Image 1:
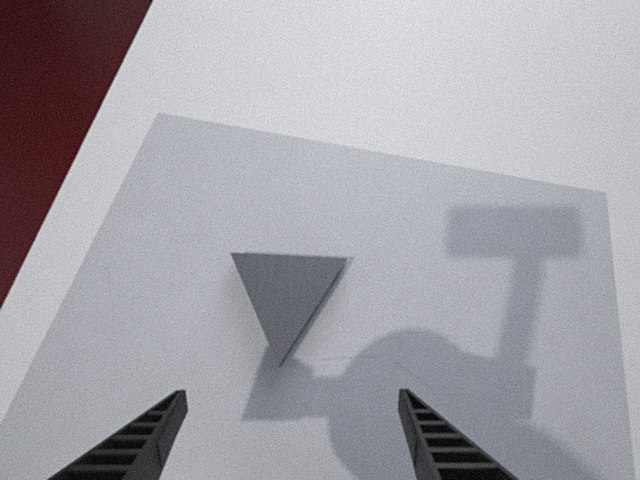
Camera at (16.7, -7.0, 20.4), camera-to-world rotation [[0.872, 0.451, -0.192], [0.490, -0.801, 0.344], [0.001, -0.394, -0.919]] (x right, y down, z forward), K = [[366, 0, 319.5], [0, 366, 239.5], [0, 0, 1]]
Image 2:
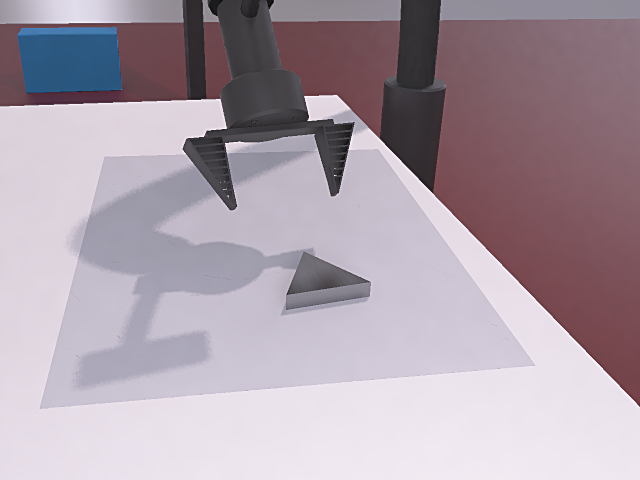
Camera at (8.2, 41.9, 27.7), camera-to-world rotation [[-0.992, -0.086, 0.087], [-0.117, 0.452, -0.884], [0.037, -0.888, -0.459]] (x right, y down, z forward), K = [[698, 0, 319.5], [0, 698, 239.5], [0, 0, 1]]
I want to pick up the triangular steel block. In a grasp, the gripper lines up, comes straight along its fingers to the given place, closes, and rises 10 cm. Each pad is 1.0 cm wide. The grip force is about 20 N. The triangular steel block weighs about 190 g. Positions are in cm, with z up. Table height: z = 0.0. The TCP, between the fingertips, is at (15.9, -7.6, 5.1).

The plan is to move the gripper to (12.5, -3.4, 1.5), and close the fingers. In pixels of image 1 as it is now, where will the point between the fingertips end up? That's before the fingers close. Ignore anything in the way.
(284, 290)

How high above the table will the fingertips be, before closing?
1.5 cm

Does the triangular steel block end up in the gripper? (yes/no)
no
